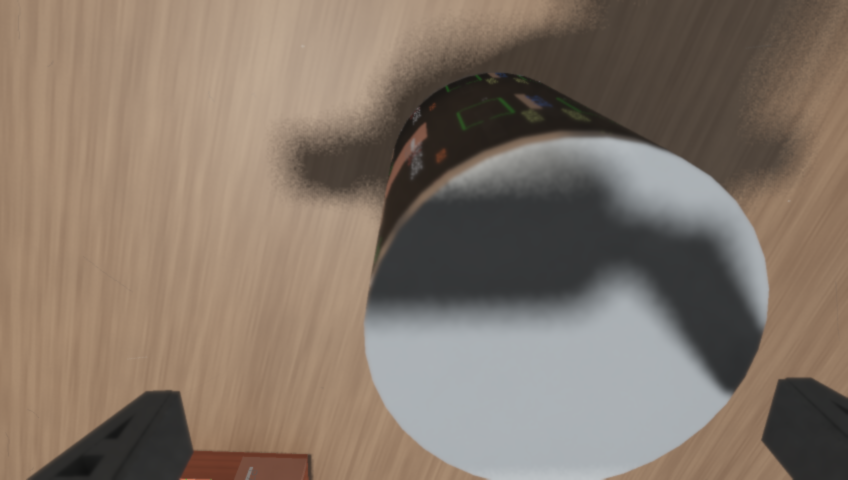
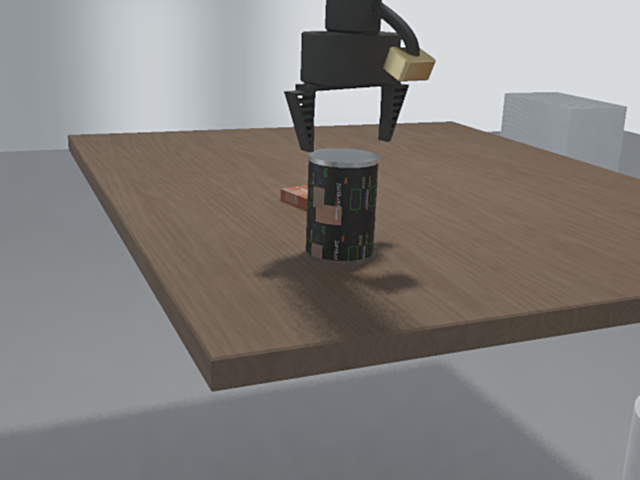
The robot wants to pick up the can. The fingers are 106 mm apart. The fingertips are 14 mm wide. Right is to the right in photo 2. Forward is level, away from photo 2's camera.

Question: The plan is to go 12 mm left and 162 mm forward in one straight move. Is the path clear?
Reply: Yes
